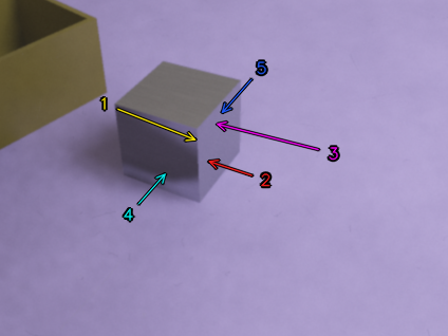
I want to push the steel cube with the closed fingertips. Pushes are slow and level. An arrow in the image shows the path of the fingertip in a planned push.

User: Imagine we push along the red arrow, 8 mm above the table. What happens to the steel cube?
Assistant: It slides along with almost no turn.

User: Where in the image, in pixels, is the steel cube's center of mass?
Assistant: [180, 129]
